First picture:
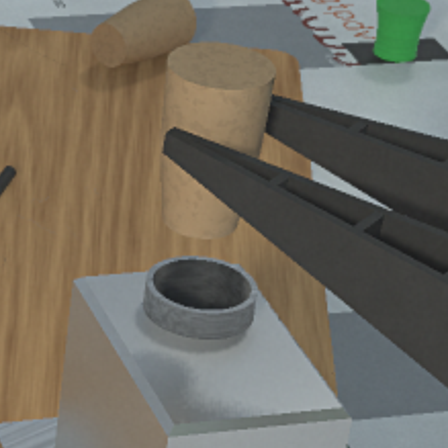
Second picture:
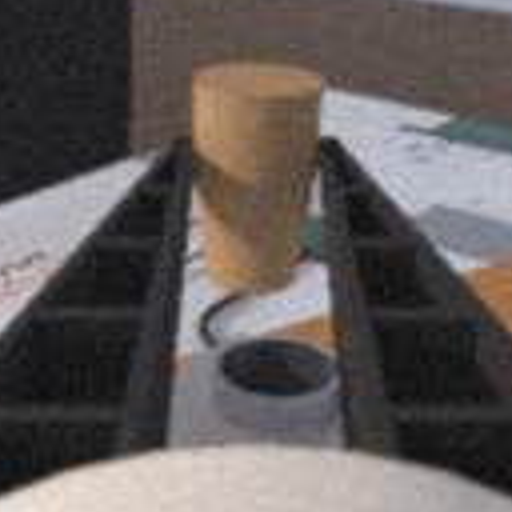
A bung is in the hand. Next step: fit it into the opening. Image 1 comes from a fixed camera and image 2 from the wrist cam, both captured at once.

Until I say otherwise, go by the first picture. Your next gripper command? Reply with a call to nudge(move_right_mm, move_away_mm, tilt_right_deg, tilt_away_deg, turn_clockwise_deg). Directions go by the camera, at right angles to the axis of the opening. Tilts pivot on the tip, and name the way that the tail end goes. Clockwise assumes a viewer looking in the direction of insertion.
nudge(2.4, 5.2, 0, 0, 0)
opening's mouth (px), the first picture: (201, 284)
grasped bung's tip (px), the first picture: (199, 220)
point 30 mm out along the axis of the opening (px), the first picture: (219, 164)
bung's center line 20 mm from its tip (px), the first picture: (211, 137)
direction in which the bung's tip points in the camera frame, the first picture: [-0.05, 0.85, 0.52]
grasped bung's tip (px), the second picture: (250, 275)
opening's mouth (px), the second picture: (277, 367)
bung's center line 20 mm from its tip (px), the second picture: (255, 171)
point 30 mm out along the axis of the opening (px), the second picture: (285, 217)
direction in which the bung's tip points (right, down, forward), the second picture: [-0.04, 0.95, 0.31]
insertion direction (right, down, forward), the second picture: [-0.04, 0.95, 0.31]
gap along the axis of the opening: 19 mm
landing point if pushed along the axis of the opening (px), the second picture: (246, 367)
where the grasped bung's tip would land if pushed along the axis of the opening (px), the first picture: (189, 294)
